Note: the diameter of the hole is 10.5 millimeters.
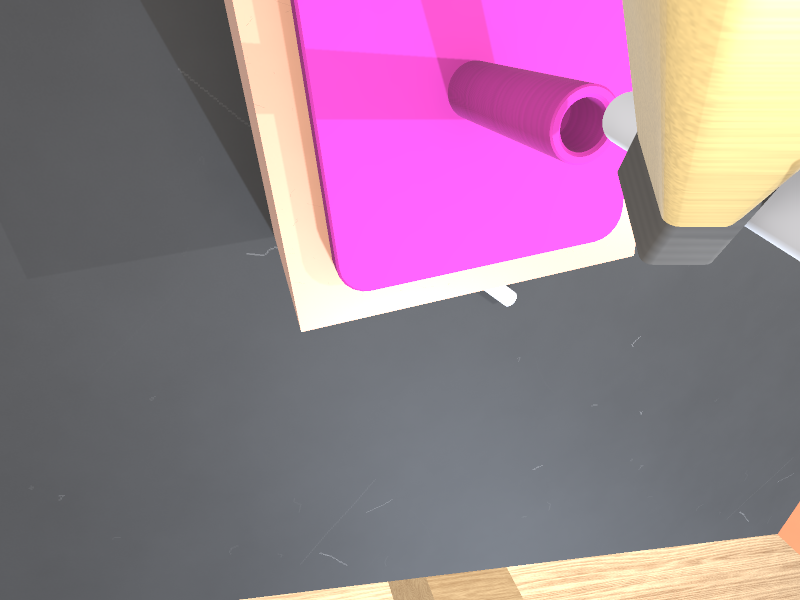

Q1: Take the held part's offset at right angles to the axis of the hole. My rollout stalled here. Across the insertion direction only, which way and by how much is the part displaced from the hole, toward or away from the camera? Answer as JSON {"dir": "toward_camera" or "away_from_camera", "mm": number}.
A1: {"dir": "away_from_camera", "mm": 1.9}

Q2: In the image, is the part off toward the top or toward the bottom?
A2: Top

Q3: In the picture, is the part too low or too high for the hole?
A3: It's too high in the picture.

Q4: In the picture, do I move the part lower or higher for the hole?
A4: Move it lower in the picture.

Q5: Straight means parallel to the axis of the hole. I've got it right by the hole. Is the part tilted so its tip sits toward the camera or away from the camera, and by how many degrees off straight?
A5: Tip away from the camera, 16°

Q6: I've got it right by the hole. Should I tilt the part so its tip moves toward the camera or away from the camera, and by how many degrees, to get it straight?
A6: Tip toward the camera, 16°

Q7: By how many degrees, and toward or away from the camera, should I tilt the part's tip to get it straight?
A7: 16 degrees, toward the camera.

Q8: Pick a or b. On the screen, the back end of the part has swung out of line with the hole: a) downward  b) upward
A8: a
